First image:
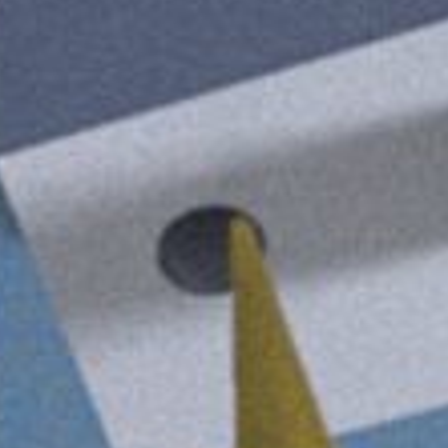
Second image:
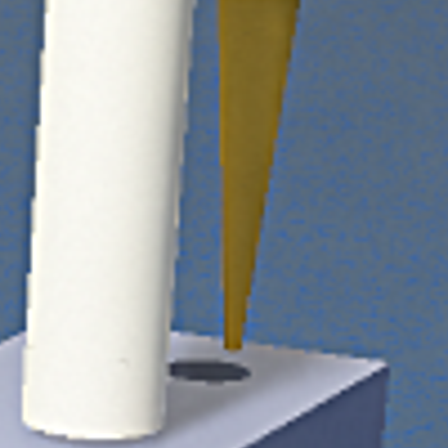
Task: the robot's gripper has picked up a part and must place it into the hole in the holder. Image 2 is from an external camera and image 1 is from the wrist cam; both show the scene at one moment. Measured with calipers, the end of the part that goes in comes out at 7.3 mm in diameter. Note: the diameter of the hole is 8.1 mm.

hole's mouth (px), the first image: [211, 251]
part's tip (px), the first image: [240, 227]
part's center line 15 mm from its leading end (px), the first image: [264, 352]
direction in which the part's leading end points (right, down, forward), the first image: [-0.01, -0.59, 0.80]
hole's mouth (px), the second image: [206, 370]
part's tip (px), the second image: [232, 349]
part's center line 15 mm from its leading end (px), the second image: [244, 183]
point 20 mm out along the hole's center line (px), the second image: [222, 152]
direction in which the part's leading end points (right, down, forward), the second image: [0.00, 0.95, 0.32]
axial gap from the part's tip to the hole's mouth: 3.1 mm
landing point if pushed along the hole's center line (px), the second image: [229, 382]
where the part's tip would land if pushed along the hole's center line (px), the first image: [236, 204]
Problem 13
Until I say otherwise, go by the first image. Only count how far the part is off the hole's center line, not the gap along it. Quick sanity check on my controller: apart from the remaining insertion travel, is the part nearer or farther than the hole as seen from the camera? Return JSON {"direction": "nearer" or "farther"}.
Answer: {"direction": "nearer"}
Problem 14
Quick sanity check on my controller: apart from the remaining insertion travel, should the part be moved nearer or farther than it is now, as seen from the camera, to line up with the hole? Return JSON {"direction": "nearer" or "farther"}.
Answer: {"direction": "farther"}
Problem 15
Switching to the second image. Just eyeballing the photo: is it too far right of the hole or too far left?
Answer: It's too far right.
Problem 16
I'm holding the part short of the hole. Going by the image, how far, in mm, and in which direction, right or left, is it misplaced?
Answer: 2.2 mm, right
